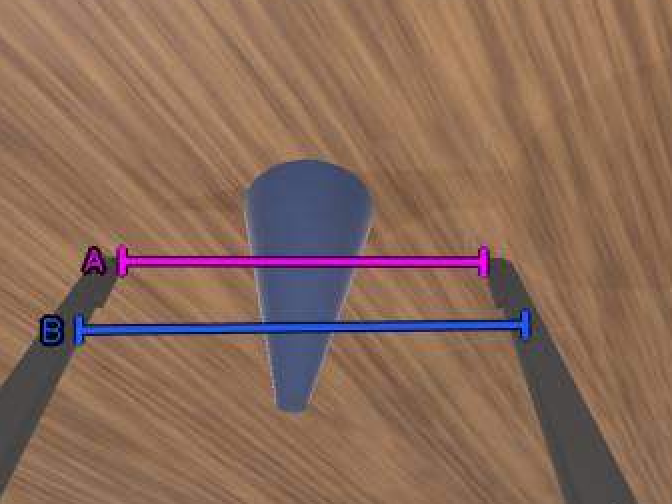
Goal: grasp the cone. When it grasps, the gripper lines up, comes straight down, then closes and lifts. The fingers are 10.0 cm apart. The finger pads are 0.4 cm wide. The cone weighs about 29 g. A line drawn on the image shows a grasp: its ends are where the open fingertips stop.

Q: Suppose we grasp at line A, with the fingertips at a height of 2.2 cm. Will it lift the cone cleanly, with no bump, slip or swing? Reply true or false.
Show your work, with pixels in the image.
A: Open fingertips: (122, 261) and (483, 262)
Way in: clear.
The fingers overlap it by 3.8 cm from their tips.
Width at the pads: 2.7 cm
Once gripped, the pads press on it about 15° from head-on.
Weight: about 29 g
Center of mass: (305, 254), 0.2 cm horizontally from the middle of where it's gripped
The pads can hold that.
Answer: true
